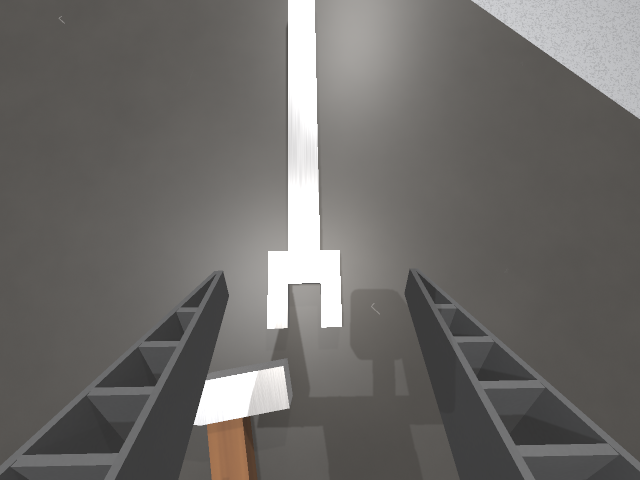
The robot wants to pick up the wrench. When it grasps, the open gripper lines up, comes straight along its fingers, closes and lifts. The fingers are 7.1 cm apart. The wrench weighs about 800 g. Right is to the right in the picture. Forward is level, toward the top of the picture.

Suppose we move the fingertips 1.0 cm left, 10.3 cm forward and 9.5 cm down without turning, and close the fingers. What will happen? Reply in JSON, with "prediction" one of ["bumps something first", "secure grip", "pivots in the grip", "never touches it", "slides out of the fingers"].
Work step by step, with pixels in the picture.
Open fingertips: (259, 156) and (350, 156)
Their height above the table: 1.1 cm
Way in: clear.
The fingers overlap it by 1.0 cm from their tips.
Width at the pads: 2.3 cm
Once gripped, the pads press on it head-on.
Weight: about 800 g
Center of mass: (303, 161)
The pads can hold that.
Answer: {"prediction": "secure grip"}

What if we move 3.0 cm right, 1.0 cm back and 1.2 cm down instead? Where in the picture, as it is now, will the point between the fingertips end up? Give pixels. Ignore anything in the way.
(386, 308)

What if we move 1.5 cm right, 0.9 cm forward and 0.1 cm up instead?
(354, 259)

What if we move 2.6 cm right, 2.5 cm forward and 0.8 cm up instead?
(384, 214)

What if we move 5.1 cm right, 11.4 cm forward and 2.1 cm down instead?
(410, 73)
